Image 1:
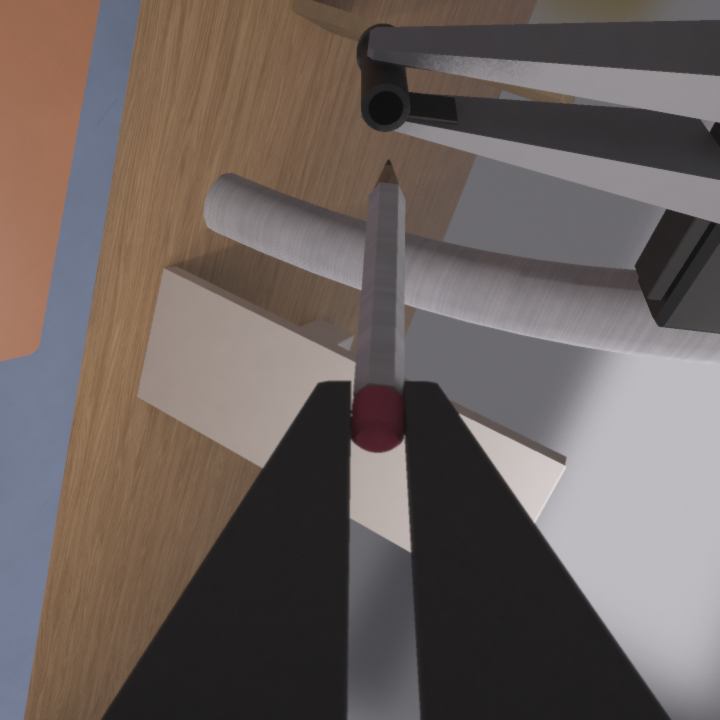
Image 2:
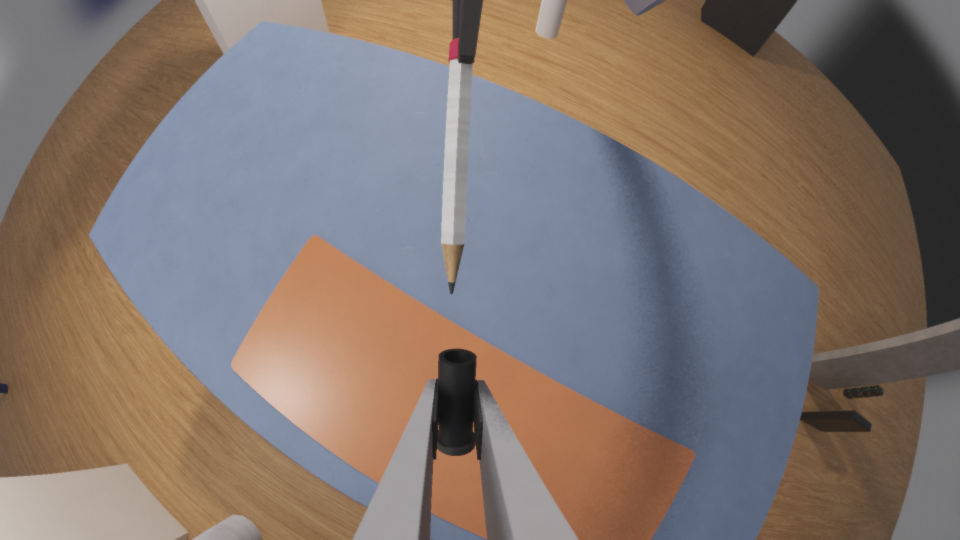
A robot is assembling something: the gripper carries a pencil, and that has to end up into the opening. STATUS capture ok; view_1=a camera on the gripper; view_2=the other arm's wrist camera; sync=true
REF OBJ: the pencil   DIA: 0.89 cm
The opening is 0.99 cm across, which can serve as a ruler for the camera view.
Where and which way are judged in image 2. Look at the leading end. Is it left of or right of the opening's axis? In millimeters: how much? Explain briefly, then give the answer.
Leading end at (451, 293), opening at (457, 356)
Gap along the axis ≈ 23.8 mm
Pushed straight in, it lands at (449, 357)
Its miss has a component of 7.7 px left
Scale that way ≈ 2.78 px/mm
Offset = 7.7 / 2.78 = 2.8 mm
Answer: Left, 2.8 mm

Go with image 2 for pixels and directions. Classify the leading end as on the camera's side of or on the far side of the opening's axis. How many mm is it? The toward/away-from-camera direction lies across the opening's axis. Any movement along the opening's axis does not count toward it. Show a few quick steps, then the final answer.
Image 2: leading end at (451, 293), opening at (457, 356)
Image 1: leading end at (388, 160), opening at (385, 108)
Let g be the gap along the axis, d the offset away from image 2's camera, and s the offset to the right in image 2
s ≈ -2.8 mm
In image 2 it looks 21.0 mm out along the axis: 0.89 g + 0.45 d + 0.01 s = 21.0
In image 1 it looks -0.1 mm across the axis (right is positive): -0.98 d + 0.21 s = -0.1
Solving: g = 23.9 mm, d = -0.5 mm
Answer: Camera's side, 0.5 mm

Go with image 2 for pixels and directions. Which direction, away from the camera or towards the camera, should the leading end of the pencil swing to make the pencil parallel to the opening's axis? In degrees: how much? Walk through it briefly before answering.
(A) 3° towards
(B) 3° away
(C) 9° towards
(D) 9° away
If it were straight, the pencil would be seen about 74° from end-on
It's seen about 77° from end-on
Its back end leans 77 - 74 = 3° away from the camera, so its leading end points towards the camera
Answer: B
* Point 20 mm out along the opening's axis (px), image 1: (387, 143)
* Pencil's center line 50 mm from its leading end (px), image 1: (383, 286)
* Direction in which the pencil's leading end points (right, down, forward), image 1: [0.06, -0.74, 0.67]
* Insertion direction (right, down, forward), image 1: [0.00, -0.74, 0.67]
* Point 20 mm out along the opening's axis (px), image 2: (459, 304)
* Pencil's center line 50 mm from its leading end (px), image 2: (456, 144)
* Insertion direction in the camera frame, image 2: [-0.05, 0.98, 0.20]
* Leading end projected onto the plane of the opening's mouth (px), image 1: (386, 118)
